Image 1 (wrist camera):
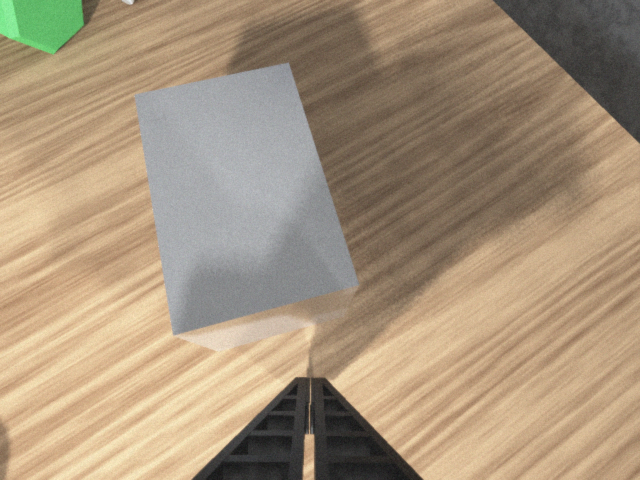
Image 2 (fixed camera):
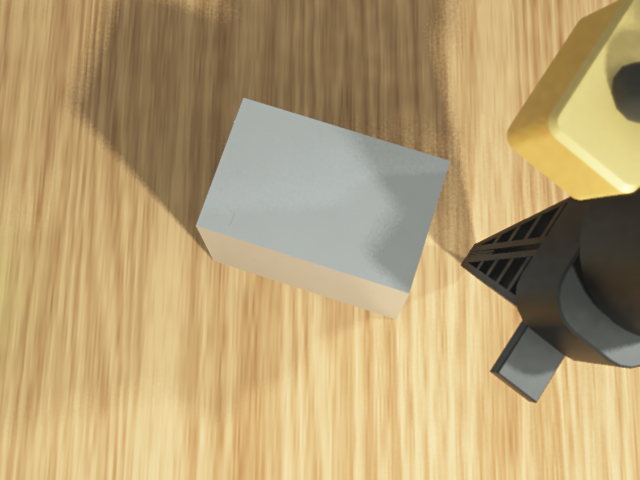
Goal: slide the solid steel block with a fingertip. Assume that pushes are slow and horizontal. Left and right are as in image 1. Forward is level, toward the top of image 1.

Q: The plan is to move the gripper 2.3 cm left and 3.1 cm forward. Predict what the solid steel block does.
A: It slides, and turns clockwise by about 10° (seen from above).

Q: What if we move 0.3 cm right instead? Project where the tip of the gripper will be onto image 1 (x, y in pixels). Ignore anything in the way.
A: [318, 391]

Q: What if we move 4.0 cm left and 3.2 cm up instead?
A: [179, 392]

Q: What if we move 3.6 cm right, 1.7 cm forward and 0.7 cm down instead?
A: [398, 347]
